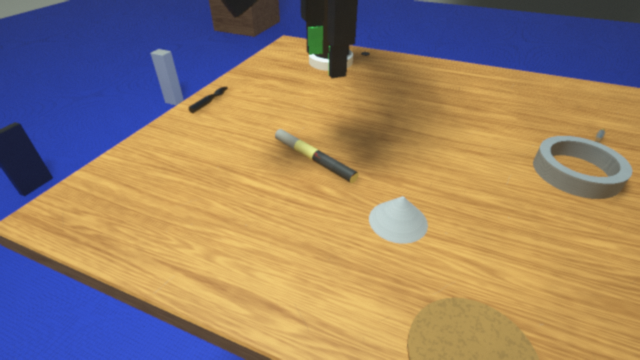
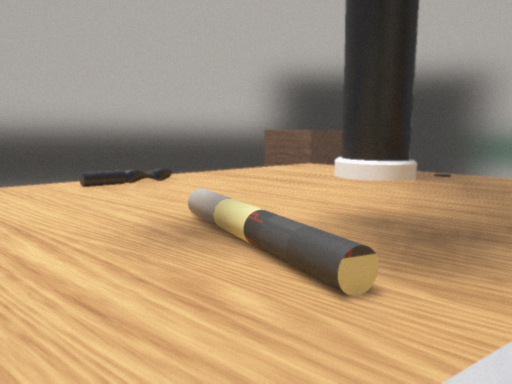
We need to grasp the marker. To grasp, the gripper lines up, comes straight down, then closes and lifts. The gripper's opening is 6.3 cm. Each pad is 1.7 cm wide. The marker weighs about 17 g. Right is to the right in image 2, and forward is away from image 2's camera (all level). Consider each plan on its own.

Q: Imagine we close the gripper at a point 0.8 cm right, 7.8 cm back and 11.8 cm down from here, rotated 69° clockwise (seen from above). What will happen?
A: It's held firmly, and lifts cleanly.

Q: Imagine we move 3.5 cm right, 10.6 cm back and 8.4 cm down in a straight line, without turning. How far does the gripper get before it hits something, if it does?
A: All the way

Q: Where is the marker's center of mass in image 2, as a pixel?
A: (254, 225)

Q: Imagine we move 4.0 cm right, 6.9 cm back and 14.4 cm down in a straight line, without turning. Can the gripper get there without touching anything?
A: No

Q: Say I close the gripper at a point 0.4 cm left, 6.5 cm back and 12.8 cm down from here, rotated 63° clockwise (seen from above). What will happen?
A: A finger hits the table on the way in.

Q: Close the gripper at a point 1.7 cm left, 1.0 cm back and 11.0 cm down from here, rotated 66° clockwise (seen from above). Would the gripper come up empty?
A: Yes.
